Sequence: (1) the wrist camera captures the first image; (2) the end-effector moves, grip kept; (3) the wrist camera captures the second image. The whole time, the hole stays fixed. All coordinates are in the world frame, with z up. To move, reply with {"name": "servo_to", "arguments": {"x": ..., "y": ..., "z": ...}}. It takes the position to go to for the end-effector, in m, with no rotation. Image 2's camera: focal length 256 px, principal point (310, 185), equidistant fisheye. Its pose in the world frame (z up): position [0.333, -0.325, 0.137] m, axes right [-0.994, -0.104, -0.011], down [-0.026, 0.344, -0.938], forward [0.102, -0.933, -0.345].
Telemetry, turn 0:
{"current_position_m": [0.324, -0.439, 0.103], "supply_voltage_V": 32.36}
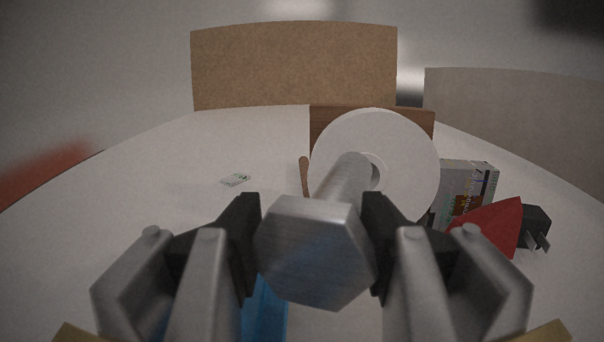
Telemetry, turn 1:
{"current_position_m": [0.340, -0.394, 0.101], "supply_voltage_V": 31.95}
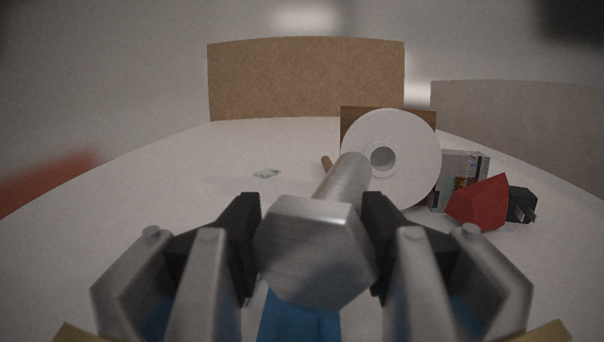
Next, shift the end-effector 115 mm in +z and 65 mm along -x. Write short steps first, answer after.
Now at [0.340, -0.394, 0.101]
Move by [-0.065, 0.000, 0.115]
x: 0.340 - 0.065 = 0.275
y: -0.394 + 0.000 = -0.394
z: 0.101 + 0.115 = 0.216
Final answer: {"name": "servo_to", "arguments": {"x": 0.275, "y": -0.394, "z": 0.216}}
